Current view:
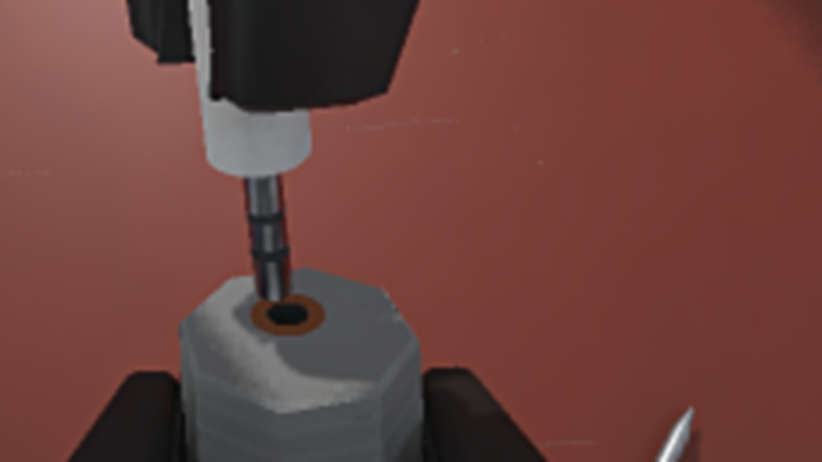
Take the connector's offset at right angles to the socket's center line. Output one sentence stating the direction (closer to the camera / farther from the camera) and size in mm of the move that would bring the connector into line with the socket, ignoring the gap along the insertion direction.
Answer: Move it 5.1 mm farther from the camera.
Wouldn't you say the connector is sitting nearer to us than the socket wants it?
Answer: Yes
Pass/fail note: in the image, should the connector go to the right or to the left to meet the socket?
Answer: To the right
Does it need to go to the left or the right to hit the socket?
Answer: right
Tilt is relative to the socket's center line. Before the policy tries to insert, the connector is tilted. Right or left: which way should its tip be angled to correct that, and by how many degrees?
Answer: Left, 3 degrees
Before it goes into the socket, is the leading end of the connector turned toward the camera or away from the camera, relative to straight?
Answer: away
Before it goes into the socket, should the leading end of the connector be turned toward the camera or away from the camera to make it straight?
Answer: toward
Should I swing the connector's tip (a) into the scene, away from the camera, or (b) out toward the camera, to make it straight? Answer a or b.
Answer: b
